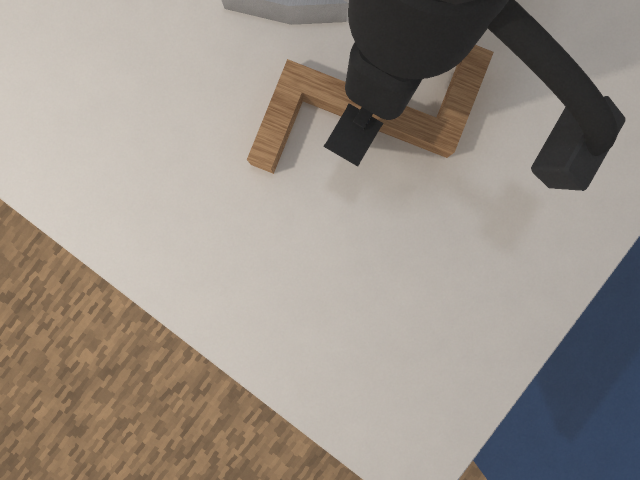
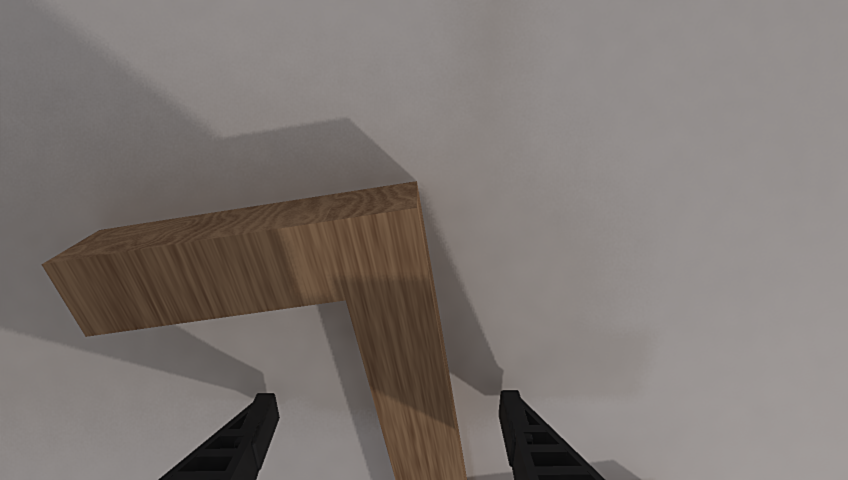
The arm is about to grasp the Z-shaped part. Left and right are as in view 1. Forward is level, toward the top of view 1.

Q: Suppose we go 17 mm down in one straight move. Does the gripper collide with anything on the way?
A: Yes.
